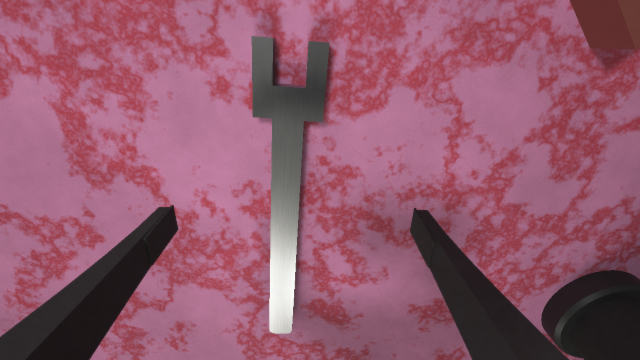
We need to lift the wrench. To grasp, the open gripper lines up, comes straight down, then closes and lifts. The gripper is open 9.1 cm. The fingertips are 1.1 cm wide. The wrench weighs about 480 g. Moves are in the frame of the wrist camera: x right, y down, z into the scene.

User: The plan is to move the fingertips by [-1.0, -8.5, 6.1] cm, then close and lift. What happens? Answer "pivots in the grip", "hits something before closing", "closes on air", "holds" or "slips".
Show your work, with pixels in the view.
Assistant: Open fingertips: [208, 57] and [363, 61]
Their height above the table: 0.7 cm
Way in: clear.
The fingers overlap it by 0.5 cm from their tips.
Width at the pads: 4.3 cm
Once gripped, the pads press on it head-on.
Weight: about 480 g
Center of mass: [285, 202], 9.6 cm horizontally from the middle of where it's gripped
That's more twist than the pads can resist.
Answer: pivots in the grip
